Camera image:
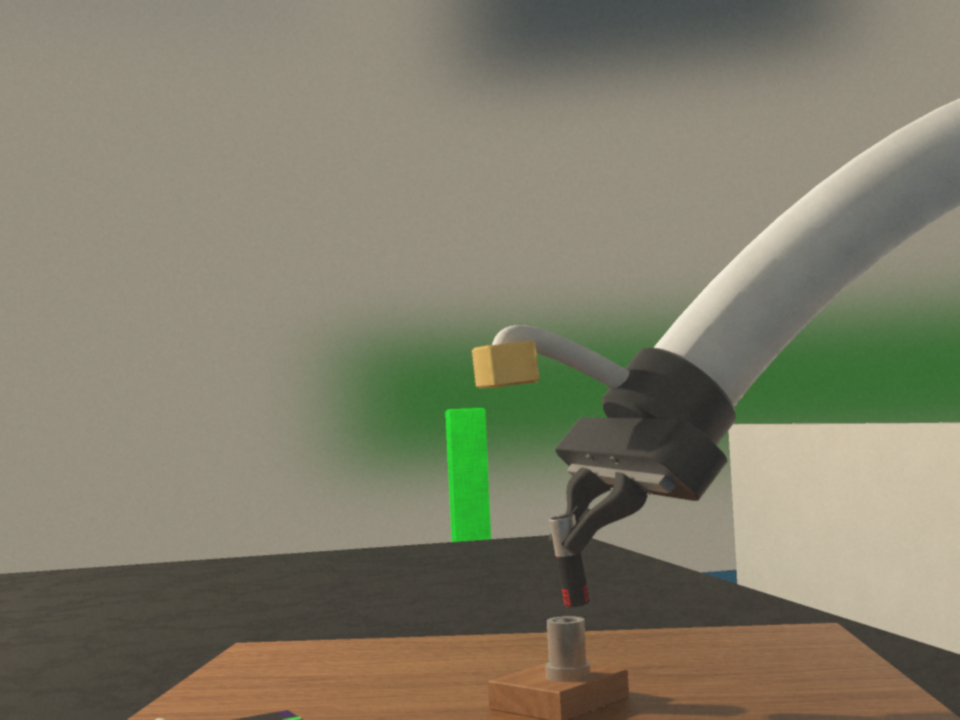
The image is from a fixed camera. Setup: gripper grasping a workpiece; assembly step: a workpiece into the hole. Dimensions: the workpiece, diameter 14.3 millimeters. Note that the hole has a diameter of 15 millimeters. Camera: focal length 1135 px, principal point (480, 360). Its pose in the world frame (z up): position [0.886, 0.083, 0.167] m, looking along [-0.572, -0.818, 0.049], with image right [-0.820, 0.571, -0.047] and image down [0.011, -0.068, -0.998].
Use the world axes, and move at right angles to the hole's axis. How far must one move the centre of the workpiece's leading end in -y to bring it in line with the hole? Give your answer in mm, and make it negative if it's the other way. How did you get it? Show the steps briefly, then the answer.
Move right ≈ -7.1 mm, along [-0.78, 0.63, 0.00]
Move away from the camera ≈ 9.6 mm, along [-0.63, -0.78, 0.00]
y: -7.1 × 0.63 + 9.6 × -0.78 = -12.0 mm
Answer: +12.0
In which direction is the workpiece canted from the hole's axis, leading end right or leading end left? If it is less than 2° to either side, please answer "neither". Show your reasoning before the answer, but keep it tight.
Leading end at (577, 604)
50 mm back along its center line: (561, 516)
If it were straight, that would be at (572, 514)
The difference has a component of 11.1 px left
At about 1.78 px/mm, that's 11.1 / 1.78 = 6.2 mm
Its top leans asin(6.2 / 50) = 7° that way, so its leading end points right
Answer: Right
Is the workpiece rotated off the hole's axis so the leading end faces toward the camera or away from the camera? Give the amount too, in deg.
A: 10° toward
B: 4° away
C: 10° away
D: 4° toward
B
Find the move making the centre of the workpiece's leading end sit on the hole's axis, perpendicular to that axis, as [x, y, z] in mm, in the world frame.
[-0.5, -11.9, 0.0]
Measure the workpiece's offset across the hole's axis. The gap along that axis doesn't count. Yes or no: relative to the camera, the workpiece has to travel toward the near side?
No
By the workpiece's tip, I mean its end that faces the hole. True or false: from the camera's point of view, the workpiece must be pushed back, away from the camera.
True
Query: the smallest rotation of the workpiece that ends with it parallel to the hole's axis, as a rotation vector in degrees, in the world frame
[-1, -8, 0]
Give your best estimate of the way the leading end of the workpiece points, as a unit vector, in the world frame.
[-0.14, 0.02, -0.99]
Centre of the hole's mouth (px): (565, 619)
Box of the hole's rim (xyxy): [552, 617, 578, 622]
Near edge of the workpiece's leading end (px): (577, 607)
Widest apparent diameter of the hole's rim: 26 px
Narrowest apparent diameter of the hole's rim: 5 px
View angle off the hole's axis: 80°
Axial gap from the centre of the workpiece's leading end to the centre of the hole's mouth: 10.3 mm
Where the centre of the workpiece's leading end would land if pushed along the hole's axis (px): (578, 622)
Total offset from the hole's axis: 12.0 mm
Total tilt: 8°
